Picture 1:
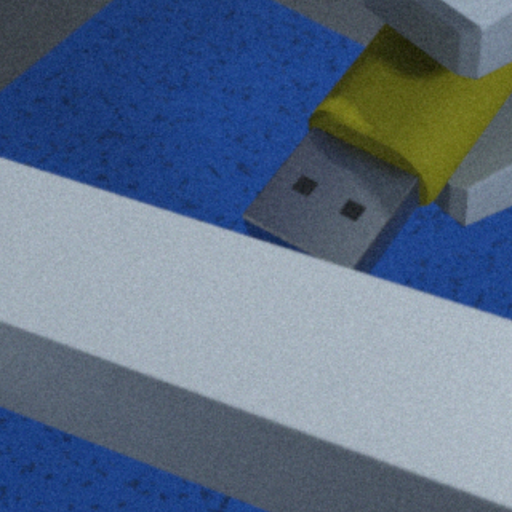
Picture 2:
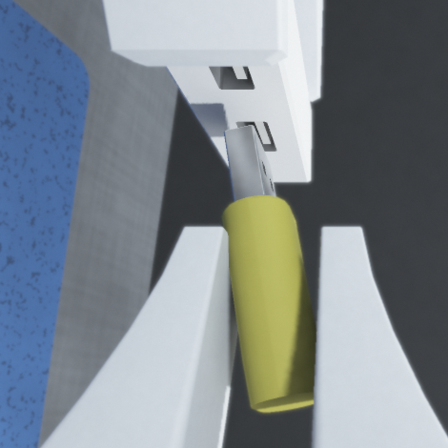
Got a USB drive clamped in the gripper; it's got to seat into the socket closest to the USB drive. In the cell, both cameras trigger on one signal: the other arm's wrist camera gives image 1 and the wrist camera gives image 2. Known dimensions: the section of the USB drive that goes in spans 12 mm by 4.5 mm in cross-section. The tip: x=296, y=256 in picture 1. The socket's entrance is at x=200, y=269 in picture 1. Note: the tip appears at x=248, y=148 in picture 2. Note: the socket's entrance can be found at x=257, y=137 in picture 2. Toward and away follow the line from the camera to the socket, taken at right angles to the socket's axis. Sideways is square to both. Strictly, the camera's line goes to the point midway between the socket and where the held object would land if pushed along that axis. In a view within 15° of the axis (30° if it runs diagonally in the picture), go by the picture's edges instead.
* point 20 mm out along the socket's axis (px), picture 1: x=298, y=135
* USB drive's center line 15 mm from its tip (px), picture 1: x=384, y=142
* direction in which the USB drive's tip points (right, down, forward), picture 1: [-0.53, 0.79, -0.31]
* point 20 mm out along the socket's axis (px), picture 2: x=254, y=253
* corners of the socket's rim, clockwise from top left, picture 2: x=234, y=121, x=267, y=121, x=277, y=151, x=249, y=151
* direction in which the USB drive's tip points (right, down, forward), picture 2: [-0.20, -0.93, 0.31]
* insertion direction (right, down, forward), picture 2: [0.00, -0.99, 0.15]
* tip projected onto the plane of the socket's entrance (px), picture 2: x=249, y=118
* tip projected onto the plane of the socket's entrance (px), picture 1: x=272, y=293
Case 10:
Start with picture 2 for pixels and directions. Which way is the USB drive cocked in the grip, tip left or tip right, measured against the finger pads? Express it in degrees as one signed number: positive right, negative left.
-12
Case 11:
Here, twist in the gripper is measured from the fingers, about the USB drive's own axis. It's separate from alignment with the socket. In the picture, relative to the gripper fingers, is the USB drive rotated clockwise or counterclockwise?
It's rotated counterclockwise.
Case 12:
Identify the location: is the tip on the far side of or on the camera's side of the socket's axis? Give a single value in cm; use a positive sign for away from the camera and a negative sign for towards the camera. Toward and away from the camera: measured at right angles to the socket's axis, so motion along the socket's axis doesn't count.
-0.7
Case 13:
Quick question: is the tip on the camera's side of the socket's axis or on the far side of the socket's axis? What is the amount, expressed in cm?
0.7 cm to the camera's side
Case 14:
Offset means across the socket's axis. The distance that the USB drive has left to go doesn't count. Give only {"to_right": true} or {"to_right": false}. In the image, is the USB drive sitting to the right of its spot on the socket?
{"to_right": false}
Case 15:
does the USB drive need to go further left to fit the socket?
no
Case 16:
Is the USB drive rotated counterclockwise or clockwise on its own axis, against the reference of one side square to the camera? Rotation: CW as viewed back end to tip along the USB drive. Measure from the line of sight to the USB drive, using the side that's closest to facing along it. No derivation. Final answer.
counterclockwise
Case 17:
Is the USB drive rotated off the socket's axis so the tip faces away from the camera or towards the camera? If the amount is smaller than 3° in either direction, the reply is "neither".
away
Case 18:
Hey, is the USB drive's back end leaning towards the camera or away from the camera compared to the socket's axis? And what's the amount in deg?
12° towards
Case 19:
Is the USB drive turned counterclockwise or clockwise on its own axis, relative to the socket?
counterclockwise
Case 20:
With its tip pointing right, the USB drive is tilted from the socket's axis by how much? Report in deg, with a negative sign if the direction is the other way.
-10
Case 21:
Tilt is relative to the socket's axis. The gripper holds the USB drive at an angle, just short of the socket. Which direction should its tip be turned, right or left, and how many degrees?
Right, 10 degrees
